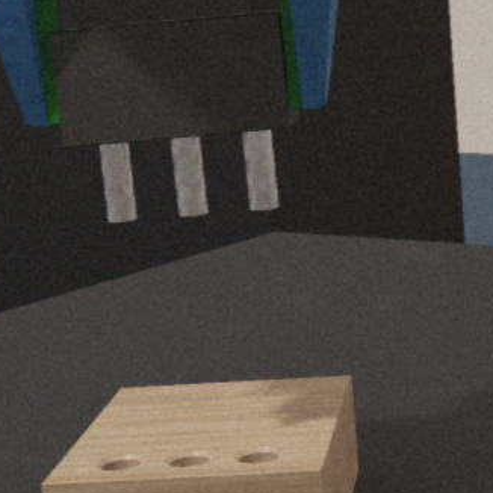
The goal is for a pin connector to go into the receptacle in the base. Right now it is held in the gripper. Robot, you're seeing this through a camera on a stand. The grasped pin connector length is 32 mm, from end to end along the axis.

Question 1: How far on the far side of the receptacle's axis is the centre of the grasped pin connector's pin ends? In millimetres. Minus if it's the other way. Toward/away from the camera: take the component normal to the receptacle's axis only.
-2.6
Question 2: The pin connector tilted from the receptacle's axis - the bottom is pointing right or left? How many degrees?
1 deg right
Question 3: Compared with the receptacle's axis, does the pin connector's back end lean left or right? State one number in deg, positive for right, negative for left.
-1
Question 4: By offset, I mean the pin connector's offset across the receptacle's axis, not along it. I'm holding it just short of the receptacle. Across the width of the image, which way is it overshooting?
To the right.
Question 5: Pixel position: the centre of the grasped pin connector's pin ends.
[193, 213]
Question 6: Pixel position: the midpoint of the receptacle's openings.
[189, 458]
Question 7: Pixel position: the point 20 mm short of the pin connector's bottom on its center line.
[179, 94]
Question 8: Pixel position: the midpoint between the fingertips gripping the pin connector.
[177, 116]
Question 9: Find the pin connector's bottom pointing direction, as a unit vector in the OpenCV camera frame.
[0.09, 0.99, 0.14]
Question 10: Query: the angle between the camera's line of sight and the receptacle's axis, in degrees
72
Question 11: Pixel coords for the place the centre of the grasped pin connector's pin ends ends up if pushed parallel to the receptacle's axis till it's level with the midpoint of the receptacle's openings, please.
[216, 460]
